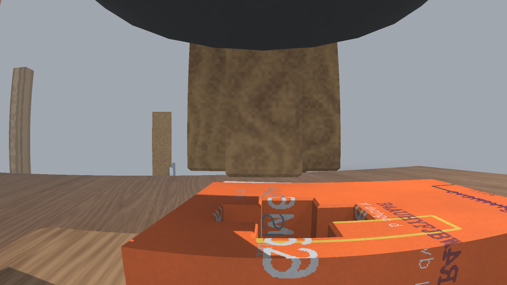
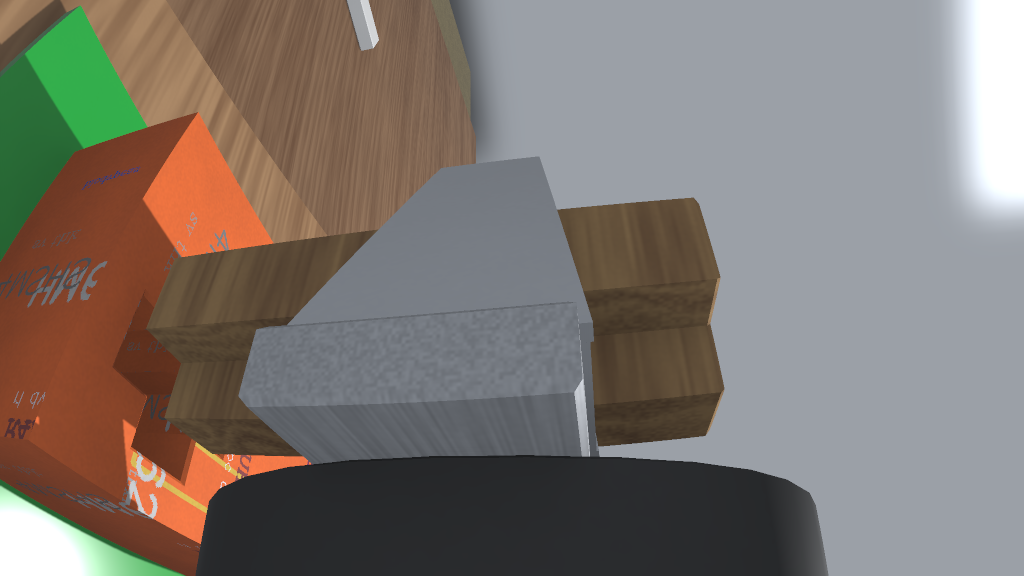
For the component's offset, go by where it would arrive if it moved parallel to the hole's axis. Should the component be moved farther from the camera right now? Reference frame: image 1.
No
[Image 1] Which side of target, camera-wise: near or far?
Far.
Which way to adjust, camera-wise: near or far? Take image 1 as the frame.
Near.
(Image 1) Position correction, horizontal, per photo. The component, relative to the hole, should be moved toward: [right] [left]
Right
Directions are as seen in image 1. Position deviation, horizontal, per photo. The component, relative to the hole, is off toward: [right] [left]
Left
